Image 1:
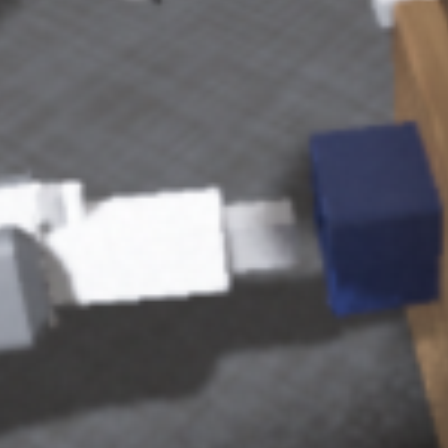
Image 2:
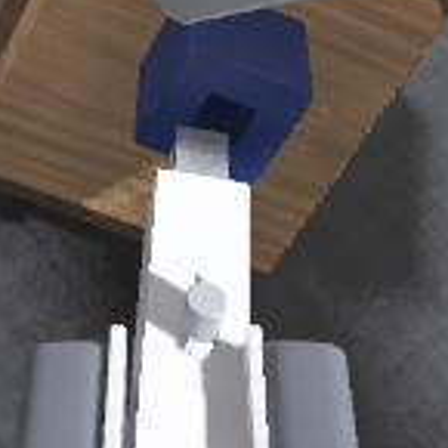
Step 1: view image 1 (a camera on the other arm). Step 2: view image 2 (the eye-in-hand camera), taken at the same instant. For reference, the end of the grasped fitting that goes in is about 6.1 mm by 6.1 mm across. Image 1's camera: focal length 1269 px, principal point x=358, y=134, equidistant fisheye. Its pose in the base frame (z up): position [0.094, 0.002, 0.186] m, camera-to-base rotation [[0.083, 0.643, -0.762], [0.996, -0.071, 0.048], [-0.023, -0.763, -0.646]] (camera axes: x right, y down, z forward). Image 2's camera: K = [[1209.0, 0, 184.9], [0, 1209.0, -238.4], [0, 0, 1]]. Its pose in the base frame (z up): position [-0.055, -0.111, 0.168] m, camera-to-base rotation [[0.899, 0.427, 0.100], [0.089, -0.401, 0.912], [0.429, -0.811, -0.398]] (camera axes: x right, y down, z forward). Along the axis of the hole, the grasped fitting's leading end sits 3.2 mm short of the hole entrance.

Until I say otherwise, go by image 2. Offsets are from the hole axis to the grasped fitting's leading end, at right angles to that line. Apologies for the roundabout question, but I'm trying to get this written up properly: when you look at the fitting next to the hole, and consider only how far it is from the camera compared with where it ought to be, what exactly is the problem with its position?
It's too far from the camera
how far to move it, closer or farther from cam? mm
closer, 1.4 mm
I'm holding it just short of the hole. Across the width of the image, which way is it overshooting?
To the left.
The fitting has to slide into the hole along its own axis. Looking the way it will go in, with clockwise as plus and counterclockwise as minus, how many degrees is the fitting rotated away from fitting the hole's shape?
-15°
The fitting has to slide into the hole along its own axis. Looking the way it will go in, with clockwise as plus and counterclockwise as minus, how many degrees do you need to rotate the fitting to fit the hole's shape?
+15°
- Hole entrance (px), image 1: x=320, y=225
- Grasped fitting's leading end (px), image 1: x=293, y=232
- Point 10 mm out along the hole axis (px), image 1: x=240, y=235
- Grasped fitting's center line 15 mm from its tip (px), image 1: x=175, y=243
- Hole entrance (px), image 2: x=222, y=120
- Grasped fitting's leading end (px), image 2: x=198, y=148
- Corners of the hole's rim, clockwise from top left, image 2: x=210, y=92, x=258, y=110, x=234, y=147, x=187, y=129
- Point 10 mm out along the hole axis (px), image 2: x=223, y=181
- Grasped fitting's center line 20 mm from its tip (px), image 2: x=192, y=283
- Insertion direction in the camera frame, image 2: [0.02, -0.43, 0.90]
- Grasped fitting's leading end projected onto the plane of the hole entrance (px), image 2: x=198, y=129
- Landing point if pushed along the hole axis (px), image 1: x=319, y=228
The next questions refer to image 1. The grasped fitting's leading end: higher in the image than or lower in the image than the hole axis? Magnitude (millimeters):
0.4 mm lower
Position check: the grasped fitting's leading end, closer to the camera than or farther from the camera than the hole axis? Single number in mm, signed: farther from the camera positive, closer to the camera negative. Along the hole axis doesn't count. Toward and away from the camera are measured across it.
3.2
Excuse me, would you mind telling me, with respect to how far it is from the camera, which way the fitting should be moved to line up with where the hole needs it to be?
Nearer the camera
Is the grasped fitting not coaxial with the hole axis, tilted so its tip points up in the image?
No
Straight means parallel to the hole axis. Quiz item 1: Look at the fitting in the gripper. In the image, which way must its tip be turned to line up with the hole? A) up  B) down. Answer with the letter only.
A
